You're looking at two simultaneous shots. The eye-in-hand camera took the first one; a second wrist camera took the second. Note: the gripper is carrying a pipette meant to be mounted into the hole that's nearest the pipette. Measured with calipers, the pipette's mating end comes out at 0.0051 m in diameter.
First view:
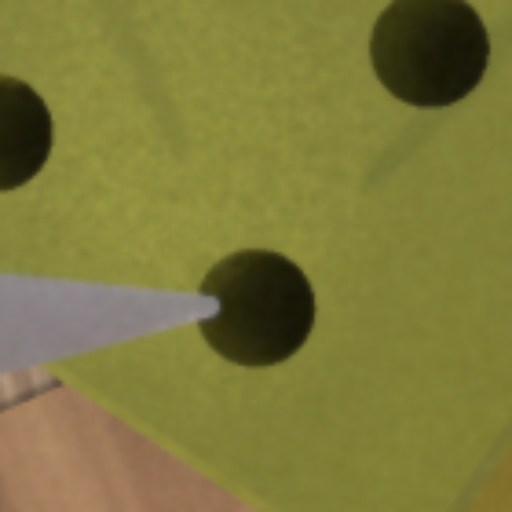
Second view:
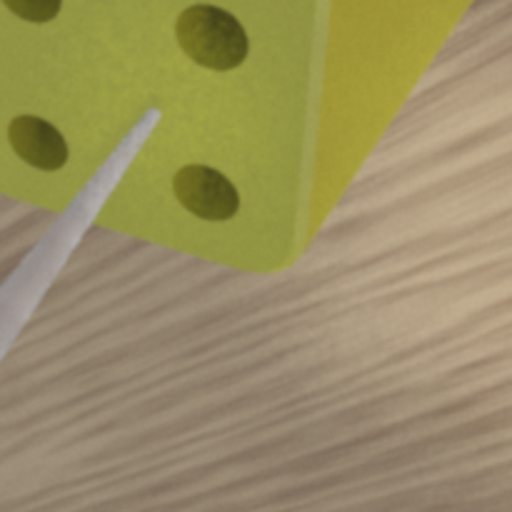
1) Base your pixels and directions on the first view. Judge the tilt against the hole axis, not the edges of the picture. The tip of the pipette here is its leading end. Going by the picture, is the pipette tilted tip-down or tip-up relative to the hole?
tip-up
